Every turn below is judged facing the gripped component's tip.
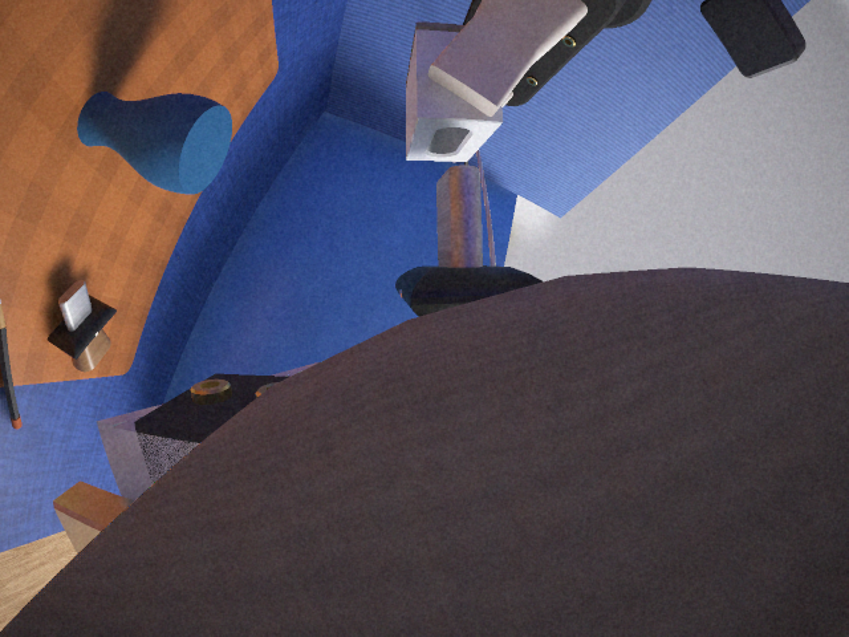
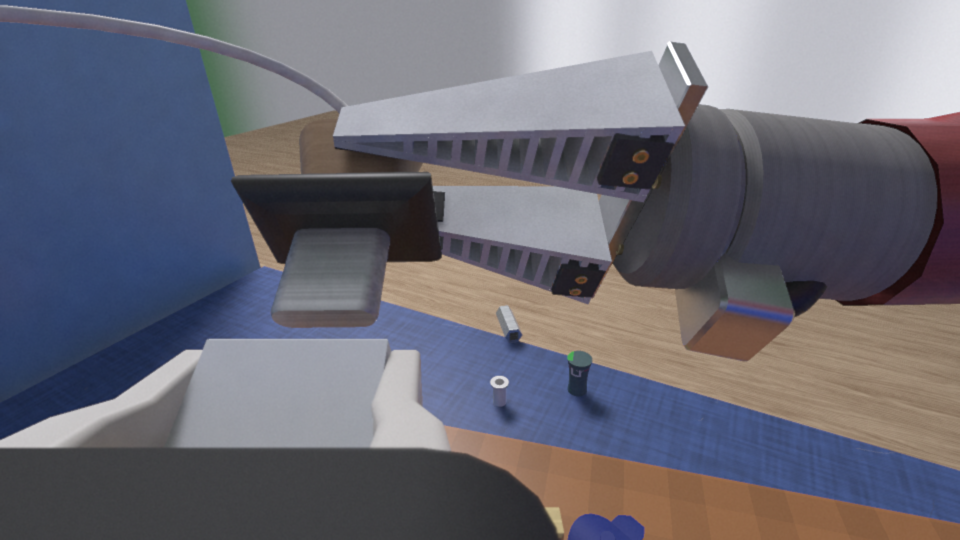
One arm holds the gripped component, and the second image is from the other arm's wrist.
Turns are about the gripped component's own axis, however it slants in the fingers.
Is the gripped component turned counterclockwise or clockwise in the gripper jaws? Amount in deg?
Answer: Counterclockwise, 8°
